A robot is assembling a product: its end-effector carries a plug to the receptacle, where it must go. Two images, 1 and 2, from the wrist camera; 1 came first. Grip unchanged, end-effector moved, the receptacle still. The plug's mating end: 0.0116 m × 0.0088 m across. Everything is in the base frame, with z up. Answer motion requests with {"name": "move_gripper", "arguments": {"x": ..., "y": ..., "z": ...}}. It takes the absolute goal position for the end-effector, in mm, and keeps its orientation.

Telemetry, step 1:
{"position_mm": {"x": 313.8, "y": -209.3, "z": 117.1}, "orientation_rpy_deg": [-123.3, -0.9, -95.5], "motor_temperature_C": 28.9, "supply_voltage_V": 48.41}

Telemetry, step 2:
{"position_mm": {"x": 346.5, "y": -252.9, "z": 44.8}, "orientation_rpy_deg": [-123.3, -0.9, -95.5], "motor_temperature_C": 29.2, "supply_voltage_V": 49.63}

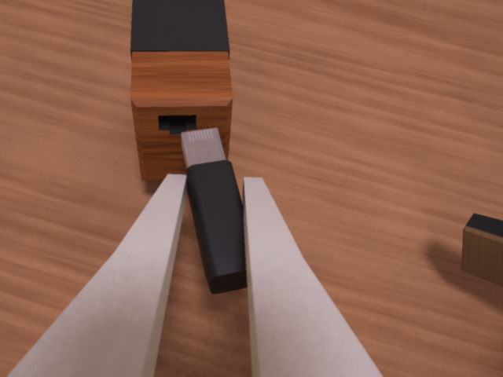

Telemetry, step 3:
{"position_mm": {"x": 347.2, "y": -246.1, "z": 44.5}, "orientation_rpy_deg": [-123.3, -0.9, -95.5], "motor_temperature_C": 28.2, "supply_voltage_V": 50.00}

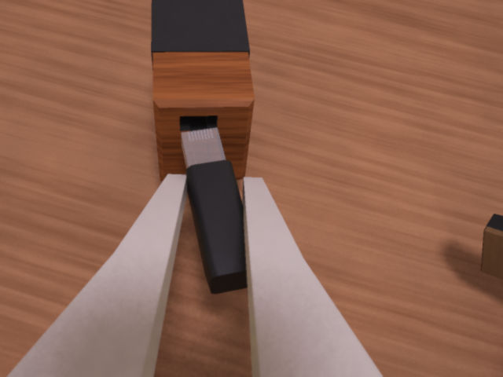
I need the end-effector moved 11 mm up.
{"name": "move_gripper", "arguments": {"x": 347.2, "y": -246.1, "z": 55.5}}
